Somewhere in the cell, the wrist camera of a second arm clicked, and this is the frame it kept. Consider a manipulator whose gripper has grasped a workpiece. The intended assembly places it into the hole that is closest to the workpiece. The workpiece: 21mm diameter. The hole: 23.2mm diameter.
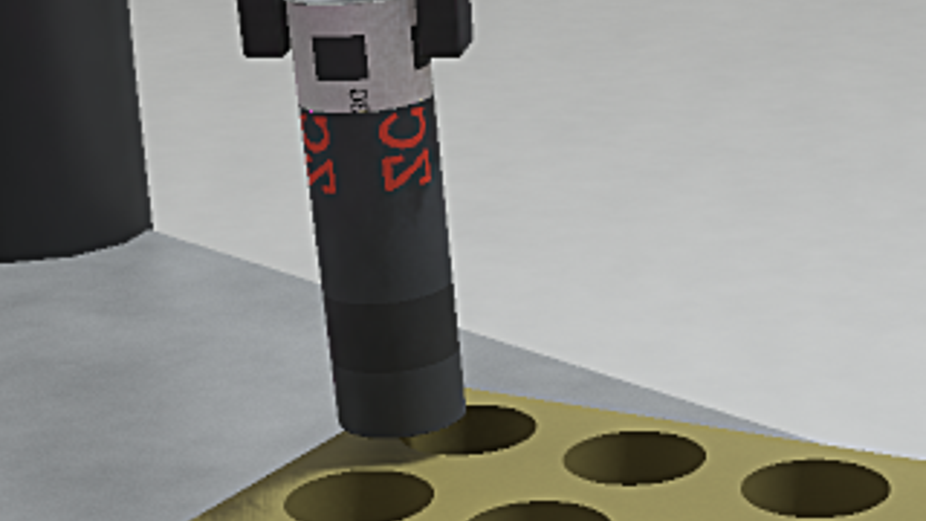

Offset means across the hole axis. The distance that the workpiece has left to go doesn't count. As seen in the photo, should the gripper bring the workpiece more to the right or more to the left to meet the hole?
It should bring it more to the right.

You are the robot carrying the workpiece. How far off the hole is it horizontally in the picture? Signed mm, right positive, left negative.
-10.5 mm

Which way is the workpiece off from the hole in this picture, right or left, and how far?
Left, 10.5 mm

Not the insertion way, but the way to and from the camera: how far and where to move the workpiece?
3.3 mm farther from the camera

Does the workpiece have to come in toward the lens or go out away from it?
out

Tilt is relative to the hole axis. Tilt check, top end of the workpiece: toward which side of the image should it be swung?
Right

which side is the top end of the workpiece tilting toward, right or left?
left
